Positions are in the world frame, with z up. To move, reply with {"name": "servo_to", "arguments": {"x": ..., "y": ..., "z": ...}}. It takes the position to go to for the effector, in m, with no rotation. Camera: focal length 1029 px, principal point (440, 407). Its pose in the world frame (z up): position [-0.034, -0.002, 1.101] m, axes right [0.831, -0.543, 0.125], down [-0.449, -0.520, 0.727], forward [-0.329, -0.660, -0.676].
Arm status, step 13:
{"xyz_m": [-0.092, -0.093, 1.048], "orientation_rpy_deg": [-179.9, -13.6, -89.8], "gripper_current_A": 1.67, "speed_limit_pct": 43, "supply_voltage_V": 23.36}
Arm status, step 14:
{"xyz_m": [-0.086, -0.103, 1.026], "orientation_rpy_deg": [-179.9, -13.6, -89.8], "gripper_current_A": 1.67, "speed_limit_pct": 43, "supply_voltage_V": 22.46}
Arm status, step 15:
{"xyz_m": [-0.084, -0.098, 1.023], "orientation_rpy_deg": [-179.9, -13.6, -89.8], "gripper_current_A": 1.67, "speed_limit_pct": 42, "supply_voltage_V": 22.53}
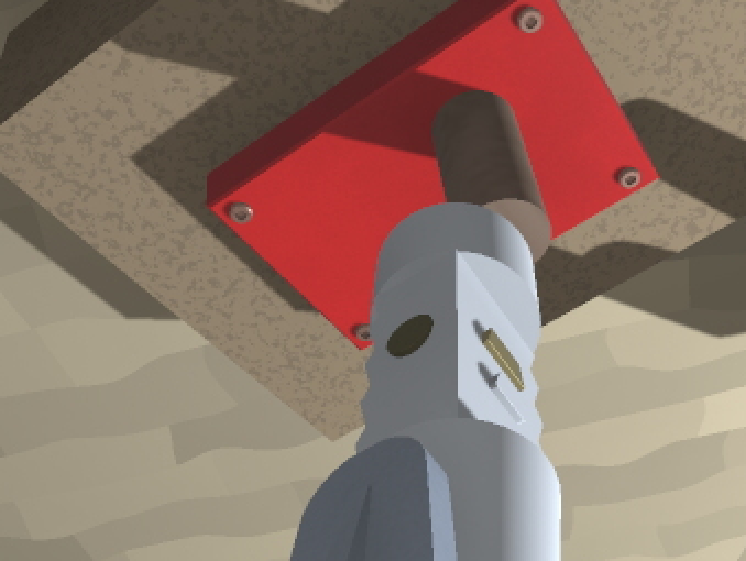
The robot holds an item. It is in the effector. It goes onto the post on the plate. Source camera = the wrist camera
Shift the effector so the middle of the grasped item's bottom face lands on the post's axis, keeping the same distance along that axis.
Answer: {"name": "servo_to", "arguments": {"x": -0.076, "y": -0.105, "z": 1.023}}

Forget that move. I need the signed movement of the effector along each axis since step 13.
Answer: [0.008, -0.005, -0.025]
